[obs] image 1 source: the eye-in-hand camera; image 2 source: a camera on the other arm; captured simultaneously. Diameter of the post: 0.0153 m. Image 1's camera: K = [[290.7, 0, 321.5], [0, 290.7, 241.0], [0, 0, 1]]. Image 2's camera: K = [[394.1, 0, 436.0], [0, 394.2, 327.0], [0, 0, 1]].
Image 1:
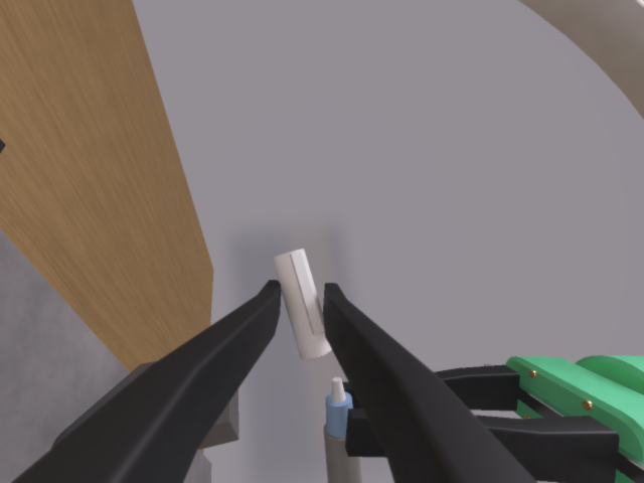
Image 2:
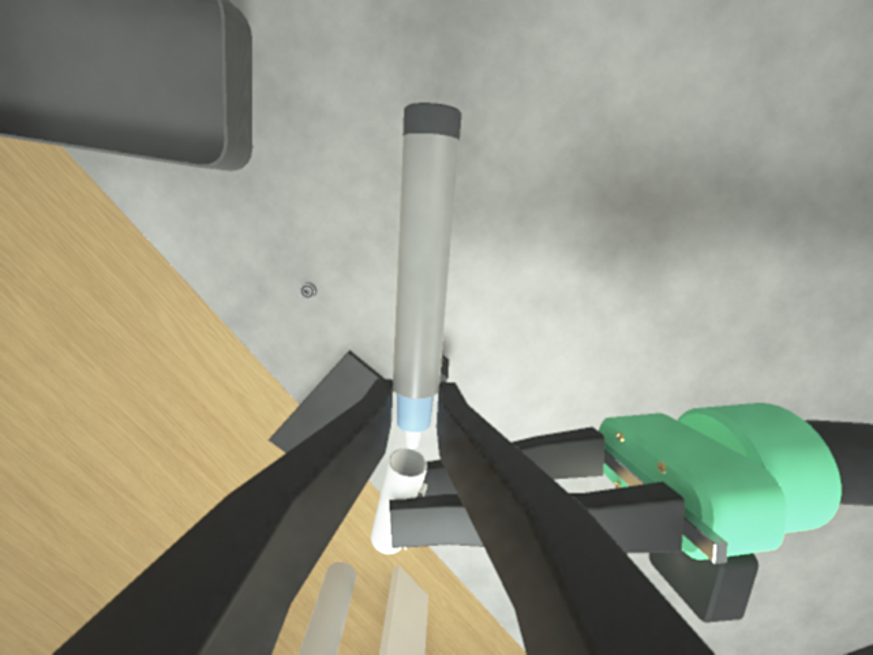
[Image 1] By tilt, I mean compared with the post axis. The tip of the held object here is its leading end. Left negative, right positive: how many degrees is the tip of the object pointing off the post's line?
11.8°
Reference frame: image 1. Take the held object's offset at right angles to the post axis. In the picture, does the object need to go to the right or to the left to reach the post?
It needs to go to the right.
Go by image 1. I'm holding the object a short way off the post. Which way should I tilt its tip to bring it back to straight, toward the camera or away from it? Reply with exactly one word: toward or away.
away
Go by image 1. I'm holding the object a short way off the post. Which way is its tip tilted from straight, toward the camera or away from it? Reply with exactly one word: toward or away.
toward
